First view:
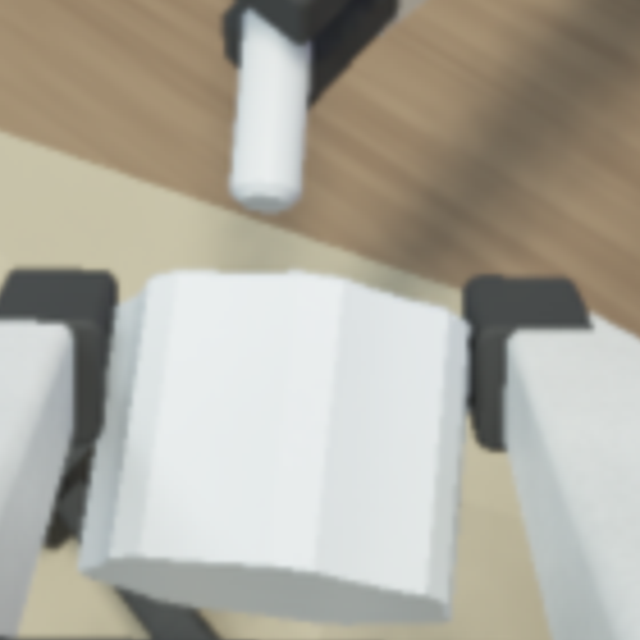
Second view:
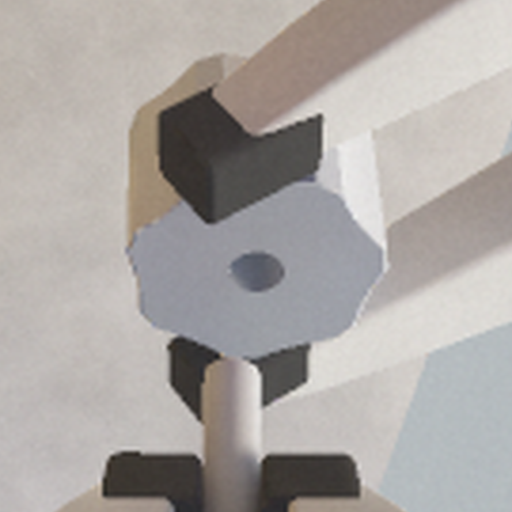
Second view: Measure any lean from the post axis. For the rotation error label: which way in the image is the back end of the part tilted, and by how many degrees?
Left, 2°

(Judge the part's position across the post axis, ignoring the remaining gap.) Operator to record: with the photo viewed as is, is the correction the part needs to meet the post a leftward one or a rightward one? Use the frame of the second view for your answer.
Leftward

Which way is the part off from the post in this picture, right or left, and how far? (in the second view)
Right, 2.8 mm

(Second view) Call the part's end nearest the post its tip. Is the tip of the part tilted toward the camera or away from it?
toward

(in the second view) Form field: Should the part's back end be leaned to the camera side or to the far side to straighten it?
The back end should be leaned 3° to the camera side.

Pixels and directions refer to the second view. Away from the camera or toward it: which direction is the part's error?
Toward the camera.

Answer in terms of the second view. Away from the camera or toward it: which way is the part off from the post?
toward

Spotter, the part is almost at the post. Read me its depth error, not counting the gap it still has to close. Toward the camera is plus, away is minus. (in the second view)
+3.5 mm
